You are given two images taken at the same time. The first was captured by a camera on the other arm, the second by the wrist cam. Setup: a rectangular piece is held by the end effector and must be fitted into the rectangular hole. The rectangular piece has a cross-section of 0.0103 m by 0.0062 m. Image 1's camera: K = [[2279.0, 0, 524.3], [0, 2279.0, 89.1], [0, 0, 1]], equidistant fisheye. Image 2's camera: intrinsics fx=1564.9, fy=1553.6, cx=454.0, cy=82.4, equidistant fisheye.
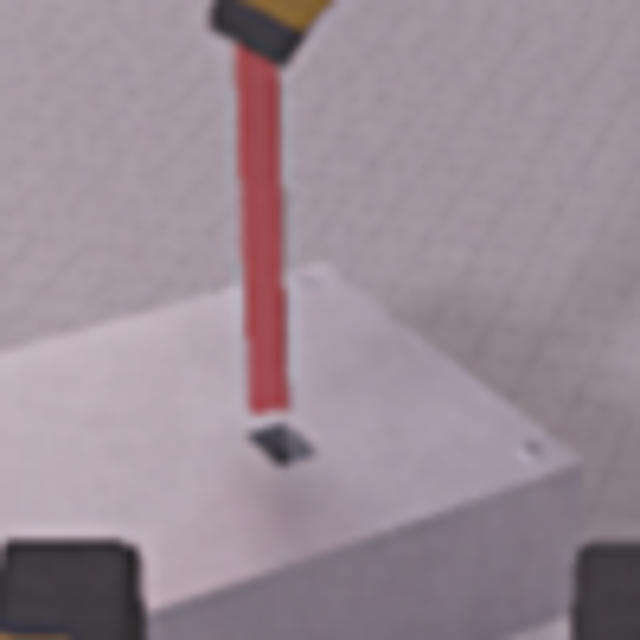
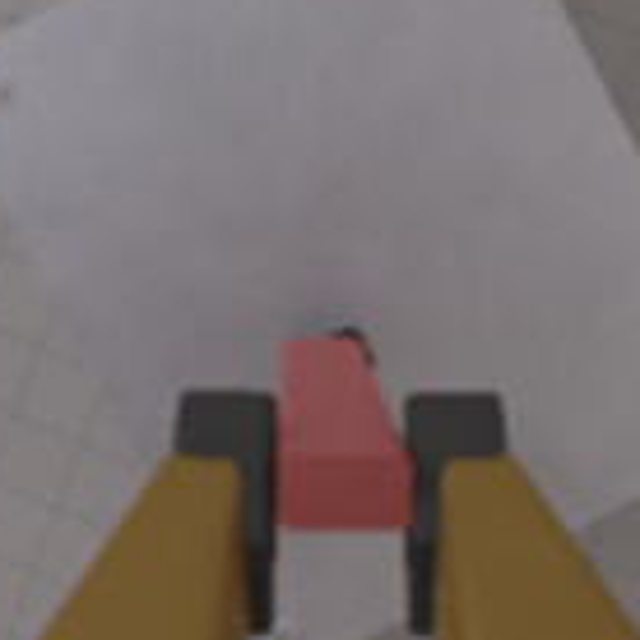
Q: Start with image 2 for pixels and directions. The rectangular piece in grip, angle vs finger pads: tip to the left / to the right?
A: Left
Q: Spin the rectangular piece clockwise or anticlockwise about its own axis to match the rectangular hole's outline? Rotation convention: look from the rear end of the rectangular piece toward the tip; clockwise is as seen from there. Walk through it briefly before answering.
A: Across its tip, its midline runs from x=280, y=363 to x=363, y=363
Matched to the rectangular hole, that would run from x=285, y=382 to x=358, y=344
So it's rolled about 28° clockwise
Answer: Anticlockwise
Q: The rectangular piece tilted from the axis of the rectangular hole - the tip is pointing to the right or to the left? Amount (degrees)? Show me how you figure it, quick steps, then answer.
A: Tip at x=322, y=363
50 mm back along its center line: x=334, y=436
If it were straight, that would be at x=316, y=431
The difference has a component of 18.6 px to the right
At about 10.76 px/mm, that's 18.6 / 10.76 = 1.7 mm
Its rear end leans asin(1.7 / 50) = 2° that way, so its tip points to the left
Answer: Left, 2°
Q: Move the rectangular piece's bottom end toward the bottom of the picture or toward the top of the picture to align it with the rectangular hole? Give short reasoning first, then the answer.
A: Tip at x=322, y=363, rectangular hole at x=329, y=366
Gap along the axis ≈ 8.7 mm
Pushed straight in, it lands at x=322, y=355
Its miss has a component of 11.6 px toward the top of the picture
Scale that way ≈ 7.54 px/mm
Offset = 11.6 / 7.54 = 1.5 mm
Answer: Down
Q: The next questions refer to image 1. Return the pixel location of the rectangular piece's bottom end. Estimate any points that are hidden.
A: x=269, y=397
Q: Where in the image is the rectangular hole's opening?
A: x=281, y=443
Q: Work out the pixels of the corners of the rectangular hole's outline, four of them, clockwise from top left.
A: x=241, y=433, x=284, y=420, x=322, y=454, x=278, y=468
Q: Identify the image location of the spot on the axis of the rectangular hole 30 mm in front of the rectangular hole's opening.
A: x=273, y=265
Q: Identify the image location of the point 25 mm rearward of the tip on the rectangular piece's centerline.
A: x=263, y=243
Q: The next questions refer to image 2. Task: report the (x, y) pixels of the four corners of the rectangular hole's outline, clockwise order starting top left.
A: x=276, y=361, x=355, y=321, x=382, y=371, x=303, y=411
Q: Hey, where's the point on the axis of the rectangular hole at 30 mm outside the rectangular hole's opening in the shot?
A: x=328, y=401
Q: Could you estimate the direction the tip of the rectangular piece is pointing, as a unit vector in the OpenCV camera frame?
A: [-0.11, 0.04, 0.99]
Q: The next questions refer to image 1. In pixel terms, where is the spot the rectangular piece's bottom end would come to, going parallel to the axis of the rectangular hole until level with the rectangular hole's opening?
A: x=271, y=447
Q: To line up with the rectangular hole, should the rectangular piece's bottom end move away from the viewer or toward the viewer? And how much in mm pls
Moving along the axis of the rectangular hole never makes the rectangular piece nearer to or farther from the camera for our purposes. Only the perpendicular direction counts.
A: Away, 0.9 mm
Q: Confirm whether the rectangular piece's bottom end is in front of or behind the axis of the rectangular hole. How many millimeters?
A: In front, 0.9 mm
